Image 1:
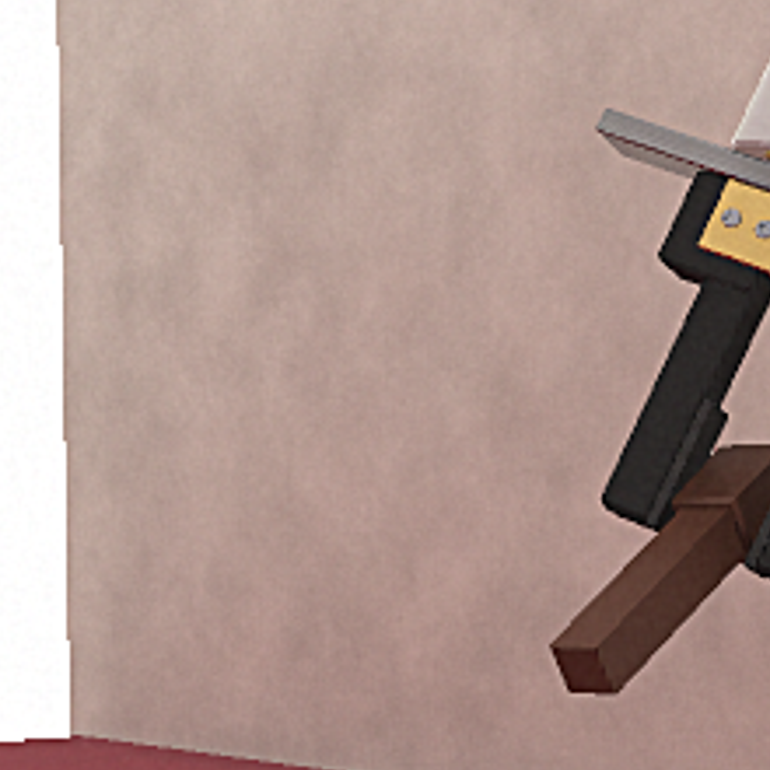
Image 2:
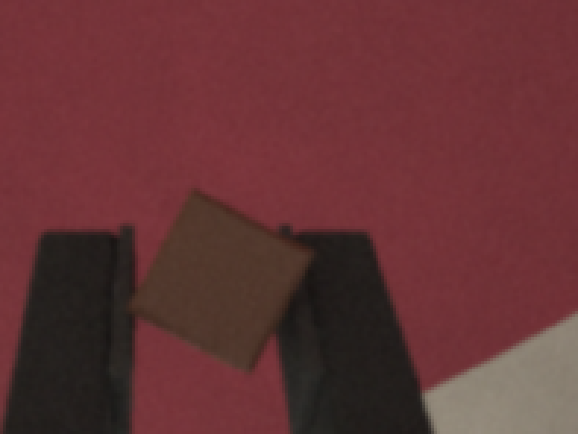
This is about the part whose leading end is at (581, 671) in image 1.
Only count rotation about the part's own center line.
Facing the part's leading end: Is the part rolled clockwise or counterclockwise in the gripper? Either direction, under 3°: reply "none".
counterclockwise
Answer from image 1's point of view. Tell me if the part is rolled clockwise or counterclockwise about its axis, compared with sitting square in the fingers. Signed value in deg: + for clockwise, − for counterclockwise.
-28.2
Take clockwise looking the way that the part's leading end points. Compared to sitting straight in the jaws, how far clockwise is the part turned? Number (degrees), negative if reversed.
28.2
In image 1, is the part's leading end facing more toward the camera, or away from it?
toward
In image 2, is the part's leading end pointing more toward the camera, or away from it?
away
